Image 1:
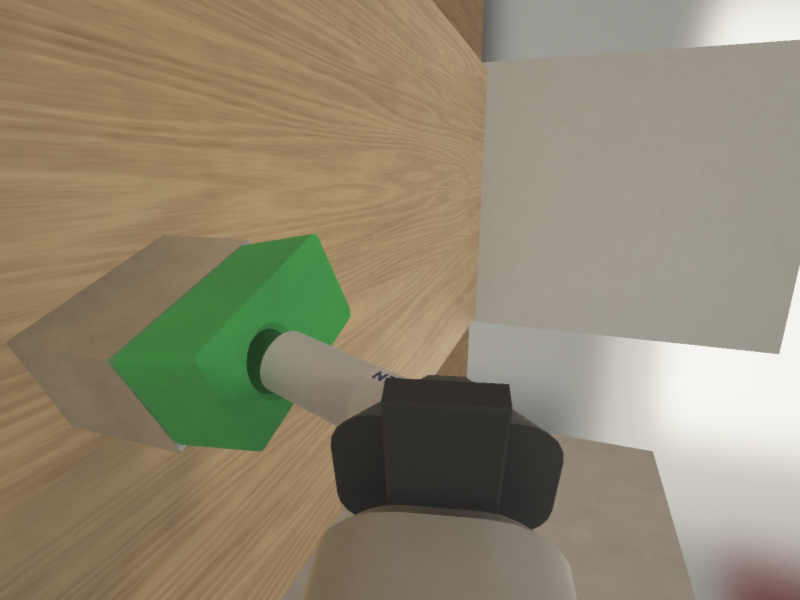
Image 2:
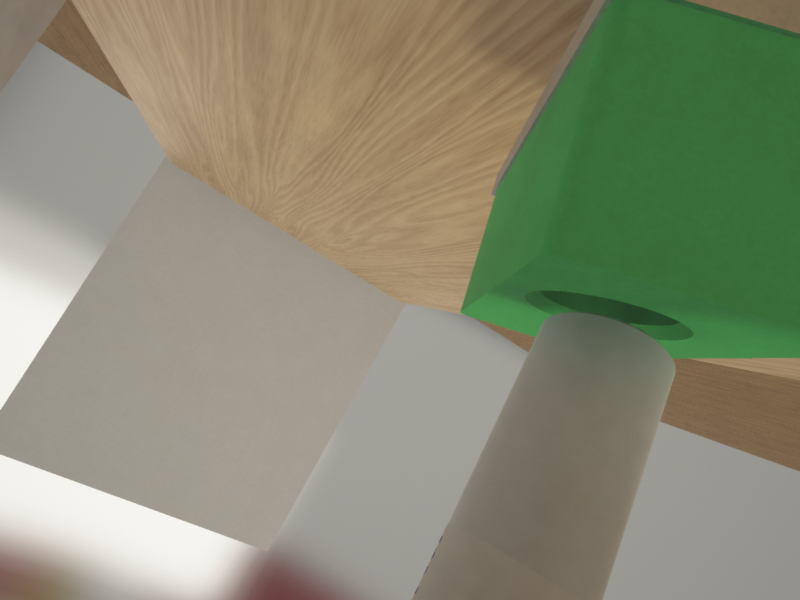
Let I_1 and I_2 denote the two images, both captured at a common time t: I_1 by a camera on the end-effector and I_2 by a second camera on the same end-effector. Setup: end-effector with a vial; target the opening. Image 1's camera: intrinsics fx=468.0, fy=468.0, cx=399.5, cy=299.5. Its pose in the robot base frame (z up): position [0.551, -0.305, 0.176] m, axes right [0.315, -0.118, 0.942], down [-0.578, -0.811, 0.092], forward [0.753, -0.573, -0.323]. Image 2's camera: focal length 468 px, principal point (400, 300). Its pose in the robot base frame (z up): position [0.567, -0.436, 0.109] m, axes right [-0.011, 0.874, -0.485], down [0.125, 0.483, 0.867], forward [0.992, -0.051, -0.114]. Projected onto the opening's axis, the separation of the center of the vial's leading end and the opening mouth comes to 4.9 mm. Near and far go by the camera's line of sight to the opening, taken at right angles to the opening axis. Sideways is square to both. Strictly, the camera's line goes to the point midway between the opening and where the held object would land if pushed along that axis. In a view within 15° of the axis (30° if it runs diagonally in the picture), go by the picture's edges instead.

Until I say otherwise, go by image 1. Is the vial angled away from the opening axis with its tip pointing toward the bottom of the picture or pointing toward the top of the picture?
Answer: up
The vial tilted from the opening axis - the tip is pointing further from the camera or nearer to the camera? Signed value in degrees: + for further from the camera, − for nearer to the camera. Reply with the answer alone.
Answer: 3.5
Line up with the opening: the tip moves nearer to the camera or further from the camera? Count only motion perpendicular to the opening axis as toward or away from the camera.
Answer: further
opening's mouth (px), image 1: (274, 361)
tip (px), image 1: (283, 360)
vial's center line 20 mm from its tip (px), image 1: (328, 381)
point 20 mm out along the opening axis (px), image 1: (323, 360)
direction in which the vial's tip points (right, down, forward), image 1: [-0.82, -0.27, 0.50]
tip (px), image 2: (605, 346)
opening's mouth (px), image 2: (602, 316)
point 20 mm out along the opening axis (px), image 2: (572, 432)
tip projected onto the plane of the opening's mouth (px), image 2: (612, 318)
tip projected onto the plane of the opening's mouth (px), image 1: (271, 360)
